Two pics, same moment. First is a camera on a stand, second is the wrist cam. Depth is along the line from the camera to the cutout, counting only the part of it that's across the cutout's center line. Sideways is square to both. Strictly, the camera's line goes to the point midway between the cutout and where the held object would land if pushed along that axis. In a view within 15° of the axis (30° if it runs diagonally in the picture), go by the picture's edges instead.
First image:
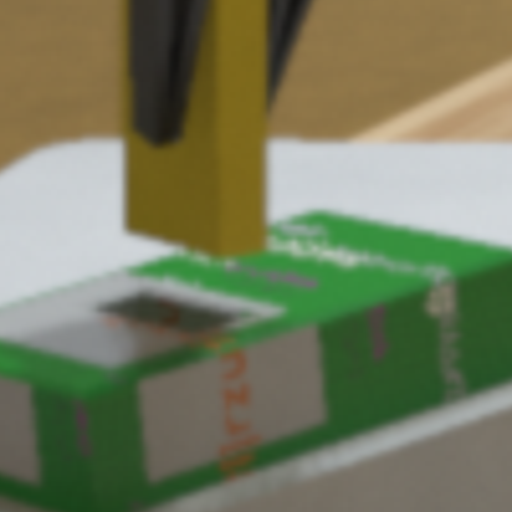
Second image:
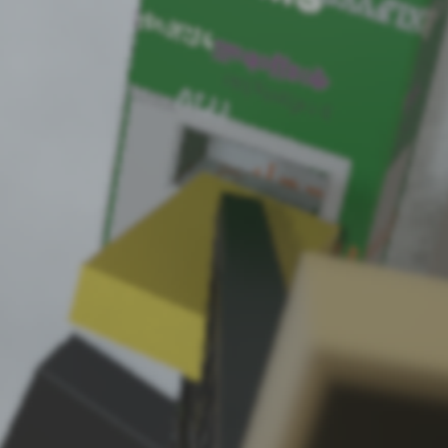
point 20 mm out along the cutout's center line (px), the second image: [184, 241]
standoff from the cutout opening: 9.3 mm

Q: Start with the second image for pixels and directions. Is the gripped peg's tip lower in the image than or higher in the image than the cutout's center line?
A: lower

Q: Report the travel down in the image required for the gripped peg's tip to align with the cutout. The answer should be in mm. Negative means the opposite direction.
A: -5.2
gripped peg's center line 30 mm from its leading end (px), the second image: [171, 310]
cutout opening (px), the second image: [246, 182]
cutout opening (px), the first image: [166, 309]
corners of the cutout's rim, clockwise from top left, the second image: [181, 126], [326, 177], [311, 239], [170, 187]
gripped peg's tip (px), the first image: [194, 241]

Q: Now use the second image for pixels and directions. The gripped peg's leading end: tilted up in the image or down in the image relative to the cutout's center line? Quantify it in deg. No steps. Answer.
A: down, 1 degree

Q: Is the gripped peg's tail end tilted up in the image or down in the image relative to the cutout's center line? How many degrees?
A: up, 1 degree

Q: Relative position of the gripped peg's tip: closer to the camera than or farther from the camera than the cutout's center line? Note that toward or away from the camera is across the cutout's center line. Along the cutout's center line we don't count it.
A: closer

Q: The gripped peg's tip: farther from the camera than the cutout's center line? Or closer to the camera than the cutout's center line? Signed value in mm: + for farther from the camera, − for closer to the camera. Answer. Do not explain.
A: -3.2

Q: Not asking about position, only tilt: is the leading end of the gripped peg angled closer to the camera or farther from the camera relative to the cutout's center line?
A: farther
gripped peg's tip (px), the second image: [262, 223]
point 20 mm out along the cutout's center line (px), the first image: [151, 149]
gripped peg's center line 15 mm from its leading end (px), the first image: [193, 118]
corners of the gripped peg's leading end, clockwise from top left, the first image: [123, 233], [170, 224], [268, 250], [219, 259]
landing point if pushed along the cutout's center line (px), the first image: [201, 316]
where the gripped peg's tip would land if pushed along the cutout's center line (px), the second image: [288, 196]

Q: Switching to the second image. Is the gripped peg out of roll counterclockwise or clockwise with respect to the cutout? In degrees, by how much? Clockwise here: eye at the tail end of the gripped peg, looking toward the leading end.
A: clockwise, 3 degrees

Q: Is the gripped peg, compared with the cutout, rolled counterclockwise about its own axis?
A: no

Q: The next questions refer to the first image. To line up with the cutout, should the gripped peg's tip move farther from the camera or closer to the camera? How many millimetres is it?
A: farther, 4.6 mm

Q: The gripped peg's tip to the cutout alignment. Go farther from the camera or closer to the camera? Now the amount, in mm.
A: farther, 4.6 mm

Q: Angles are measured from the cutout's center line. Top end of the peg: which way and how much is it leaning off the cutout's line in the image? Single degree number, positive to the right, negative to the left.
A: 4°

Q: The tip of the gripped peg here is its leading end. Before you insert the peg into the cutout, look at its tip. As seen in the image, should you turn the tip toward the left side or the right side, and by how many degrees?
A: The right side, 4 degrees
